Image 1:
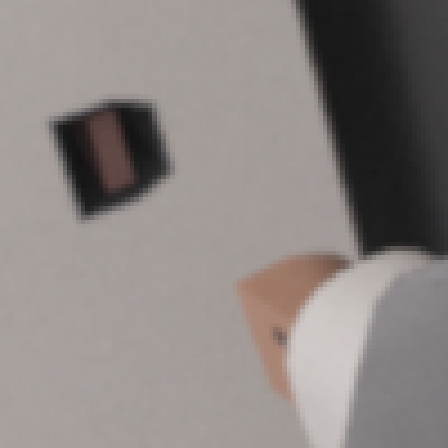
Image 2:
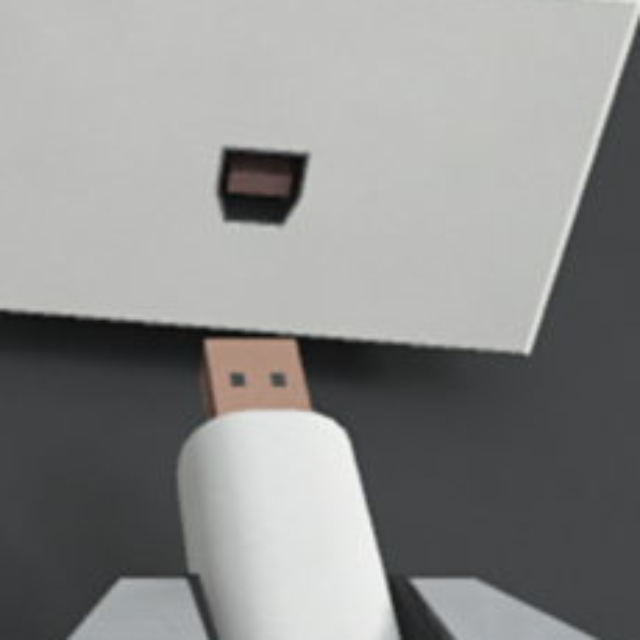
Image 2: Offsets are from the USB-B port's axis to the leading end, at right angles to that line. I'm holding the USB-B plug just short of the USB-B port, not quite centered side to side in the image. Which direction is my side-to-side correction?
Rightward.
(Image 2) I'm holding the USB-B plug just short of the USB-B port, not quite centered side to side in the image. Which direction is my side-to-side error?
Leftward.
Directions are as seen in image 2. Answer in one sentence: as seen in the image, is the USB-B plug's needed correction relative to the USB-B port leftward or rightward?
Its needed correction is rightward.
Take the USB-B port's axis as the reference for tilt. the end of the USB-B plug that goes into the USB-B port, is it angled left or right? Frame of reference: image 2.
left
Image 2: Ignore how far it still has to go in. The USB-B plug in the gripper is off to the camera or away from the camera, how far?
Away from the camera, 4.2 mm.
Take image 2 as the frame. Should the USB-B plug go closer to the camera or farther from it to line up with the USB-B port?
Closer
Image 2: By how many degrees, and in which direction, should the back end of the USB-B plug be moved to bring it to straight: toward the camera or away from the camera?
10°, toward the camera
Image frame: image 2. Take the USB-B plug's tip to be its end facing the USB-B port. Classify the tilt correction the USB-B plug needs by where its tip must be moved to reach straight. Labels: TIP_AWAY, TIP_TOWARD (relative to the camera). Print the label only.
TIP_AWAY
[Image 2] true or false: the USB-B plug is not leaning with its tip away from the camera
true
